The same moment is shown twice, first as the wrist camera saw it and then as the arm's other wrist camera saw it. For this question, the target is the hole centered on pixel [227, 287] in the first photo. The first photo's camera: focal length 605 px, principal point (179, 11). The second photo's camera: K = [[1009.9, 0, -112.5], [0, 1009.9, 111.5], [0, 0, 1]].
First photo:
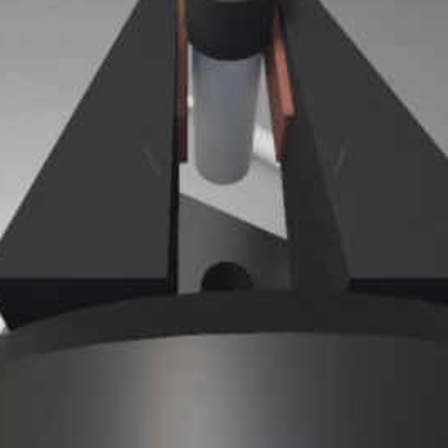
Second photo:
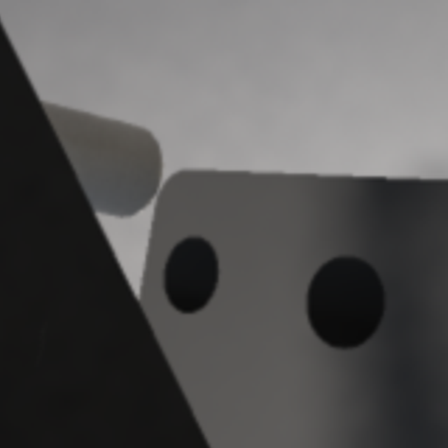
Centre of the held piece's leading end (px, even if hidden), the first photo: (222, 161)
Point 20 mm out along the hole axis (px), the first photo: (230, 250)
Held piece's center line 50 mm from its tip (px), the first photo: (229, 2)
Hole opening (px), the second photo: (343, 301)
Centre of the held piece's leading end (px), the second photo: (134, 172)
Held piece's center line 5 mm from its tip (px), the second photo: (105, 166)
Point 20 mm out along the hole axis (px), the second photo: (242, 279)
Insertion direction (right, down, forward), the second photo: [0.88, 0.23, 0.41]
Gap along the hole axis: 35.5 mm
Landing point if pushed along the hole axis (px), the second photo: (315, 221)
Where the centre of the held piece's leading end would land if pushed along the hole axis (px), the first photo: (219, 236)
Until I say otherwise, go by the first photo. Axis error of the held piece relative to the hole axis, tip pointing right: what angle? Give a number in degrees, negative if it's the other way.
0
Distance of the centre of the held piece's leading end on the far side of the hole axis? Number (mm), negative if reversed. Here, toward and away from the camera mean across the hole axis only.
13.3
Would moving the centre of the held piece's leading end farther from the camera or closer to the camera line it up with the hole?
Closer
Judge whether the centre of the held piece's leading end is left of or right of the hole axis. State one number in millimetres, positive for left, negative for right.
2.8
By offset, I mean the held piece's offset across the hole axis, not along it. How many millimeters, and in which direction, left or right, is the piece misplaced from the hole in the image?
2.8 mm, left
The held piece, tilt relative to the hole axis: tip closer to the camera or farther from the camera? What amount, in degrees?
Farther, 2°
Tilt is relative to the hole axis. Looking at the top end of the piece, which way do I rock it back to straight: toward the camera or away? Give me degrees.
Away from the camera, 2°
